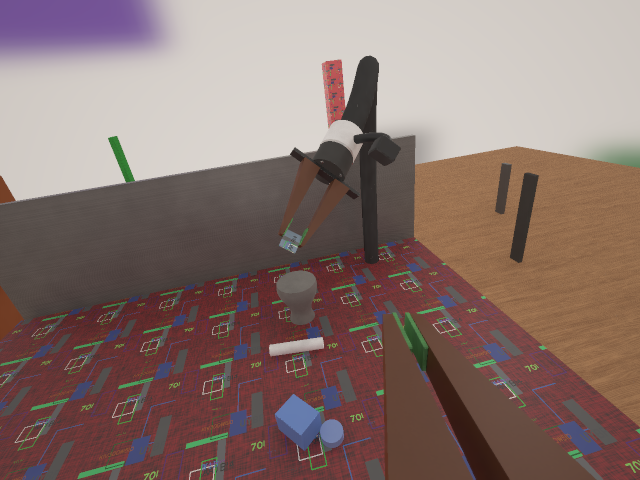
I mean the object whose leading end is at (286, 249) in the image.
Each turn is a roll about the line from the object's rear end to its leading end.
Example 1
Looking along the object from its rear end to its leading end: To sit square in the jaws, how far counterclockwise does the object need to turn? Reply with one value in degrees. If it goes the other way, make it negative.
8.0
